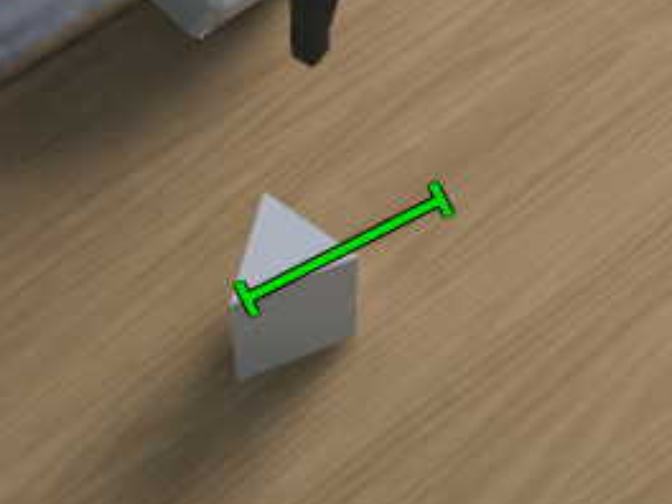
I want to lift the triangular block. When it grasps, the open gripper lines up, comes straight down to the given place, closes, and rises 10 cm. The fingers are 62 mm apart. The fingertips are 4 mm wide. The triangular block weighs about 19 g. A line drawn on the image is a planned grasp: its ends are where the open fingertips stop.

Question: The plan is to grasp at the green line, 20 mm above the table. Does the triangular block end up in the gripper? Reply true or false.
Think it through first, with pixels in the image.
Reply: Open fingertips: [246, 298] and [440, 199]
Way in: a finger hits the triangular block at [240, 269].
Answer: false
